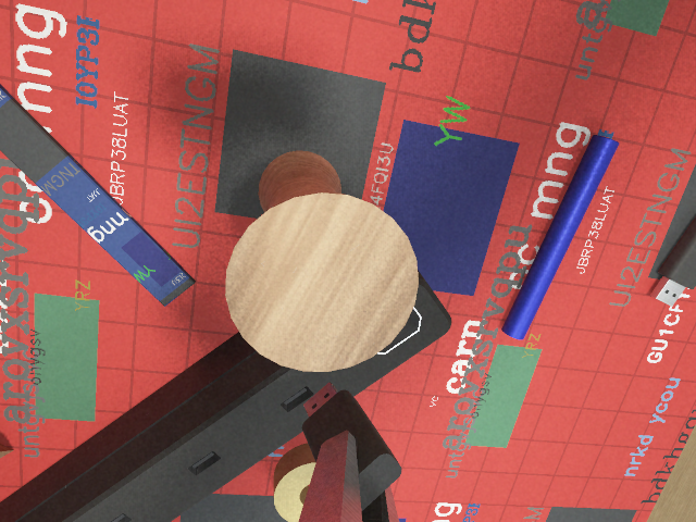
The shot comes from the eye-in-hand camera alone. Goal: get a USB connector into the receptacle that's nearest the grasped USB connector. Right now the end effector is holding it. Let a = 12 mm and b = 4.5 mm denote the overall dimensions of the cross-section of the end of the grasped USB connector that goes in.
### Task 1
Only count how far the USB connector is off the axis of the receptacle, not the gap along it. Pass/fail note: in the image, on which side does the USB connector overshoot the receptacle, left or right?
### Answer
Right

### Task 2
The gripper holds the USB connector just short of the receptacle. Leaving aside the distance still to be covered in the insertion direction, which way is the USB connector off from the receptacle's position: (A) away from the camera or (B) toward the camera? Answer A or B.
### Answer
B

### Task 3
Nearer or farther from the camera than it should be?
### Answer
nearer

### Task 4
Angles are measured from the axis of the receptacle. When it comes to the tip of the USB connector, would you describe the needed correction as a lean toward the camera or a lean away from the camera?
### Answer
Toward

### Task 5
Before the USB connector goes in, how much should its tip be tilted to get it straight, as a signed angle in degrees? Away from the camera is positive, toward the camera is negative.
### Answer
-6°

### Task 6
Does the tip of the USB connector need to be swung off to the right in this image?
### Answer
Yes.

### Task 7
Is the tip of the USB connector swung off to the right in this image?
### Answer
No.

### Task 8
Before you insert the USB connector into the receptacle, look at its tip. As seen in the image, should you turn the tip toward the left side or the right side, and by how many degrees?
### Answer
The right side, 11 degrees
